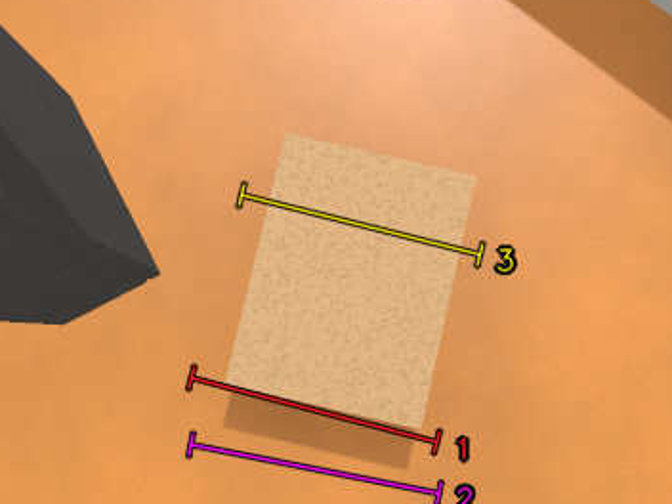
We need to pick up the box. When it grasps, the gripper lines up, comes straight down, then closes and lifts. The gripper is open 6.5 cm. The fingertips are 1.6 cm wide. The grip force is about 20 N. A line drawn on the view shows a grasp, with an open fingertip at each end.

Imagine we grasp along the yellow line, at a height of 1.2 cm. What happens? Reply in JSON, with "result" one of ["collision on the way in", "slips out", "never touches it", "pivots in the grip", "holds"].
{"result": "holds"}
